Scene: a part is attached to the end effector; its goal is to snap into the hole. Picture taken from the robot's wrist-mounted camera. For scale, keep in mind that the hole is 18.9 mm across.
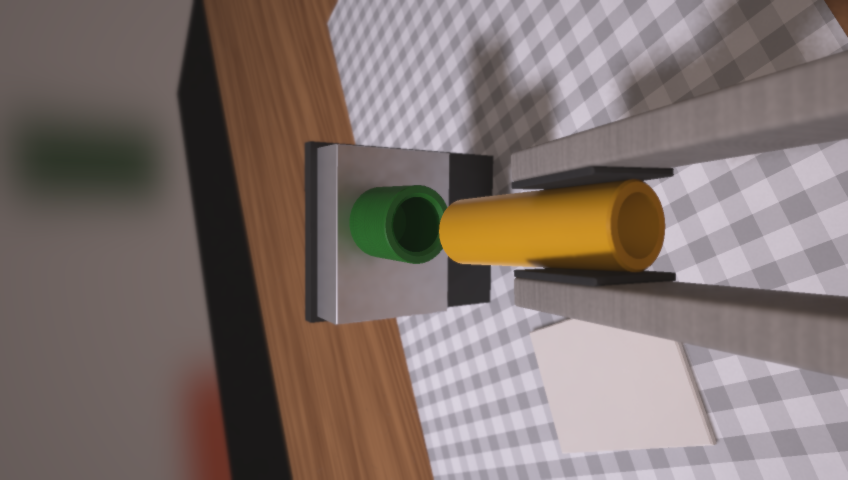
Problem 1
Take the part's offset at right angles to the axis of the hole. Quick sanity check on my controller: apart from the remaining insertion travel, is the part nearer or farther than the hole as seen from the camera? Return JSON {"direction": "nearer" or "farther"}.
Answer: {"direction": "nearer"}
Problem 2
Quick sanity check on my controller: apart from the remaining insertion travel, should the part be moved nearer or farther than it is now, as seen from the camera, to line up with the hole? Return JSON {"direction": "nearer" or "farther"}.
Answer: {"direction": "farther"}
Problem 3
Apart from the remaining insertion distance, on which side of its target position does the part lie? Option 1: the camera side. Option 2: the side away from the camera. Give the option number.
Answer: 1
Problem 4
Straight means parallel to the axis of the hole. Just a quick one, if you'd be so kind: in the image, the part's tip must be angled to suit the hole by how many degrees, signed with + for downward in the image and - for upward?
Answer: -4°
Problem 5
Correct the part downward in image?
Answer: No
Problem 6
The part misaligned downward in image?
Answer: Yes
